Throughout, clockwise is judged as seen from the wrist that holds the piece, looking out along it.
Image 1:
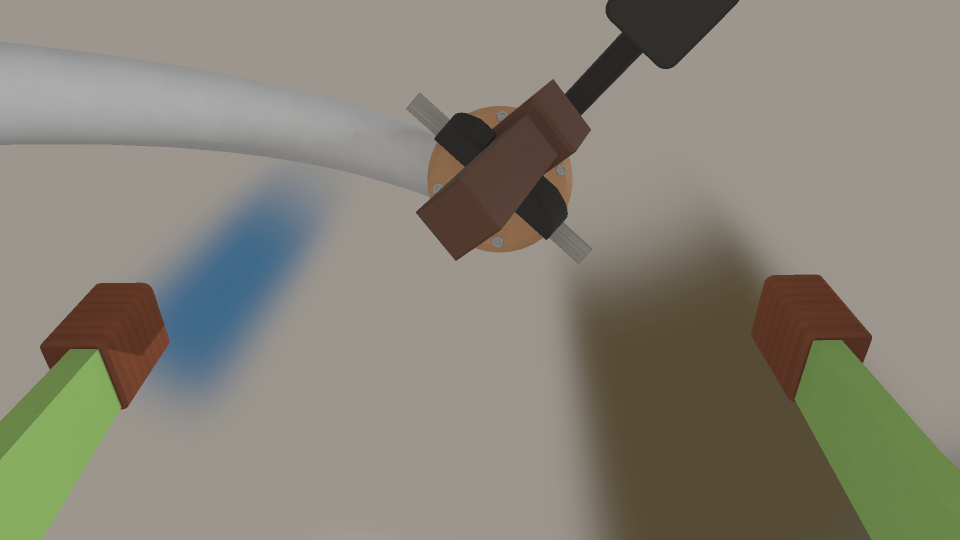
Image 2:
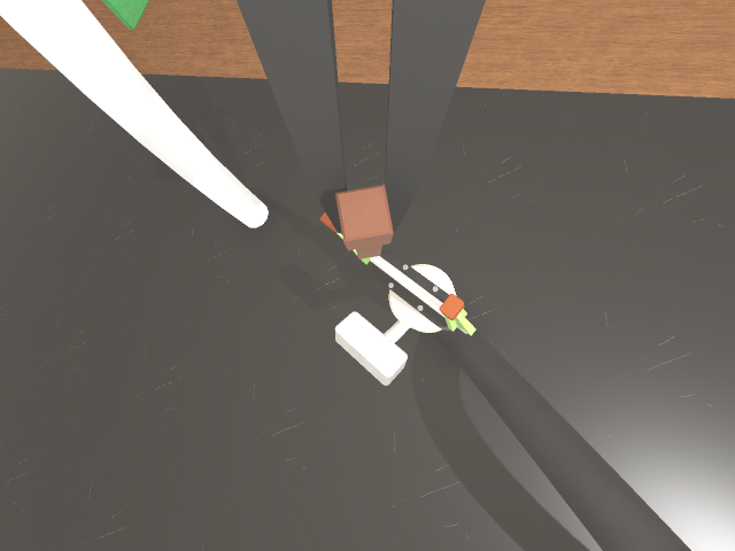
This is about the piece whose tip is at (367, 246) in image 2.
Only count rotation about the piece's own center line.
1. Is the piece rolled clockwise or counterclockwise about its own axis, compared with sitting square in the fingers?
Counterclockwise

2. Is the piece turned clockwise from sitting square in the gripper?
No
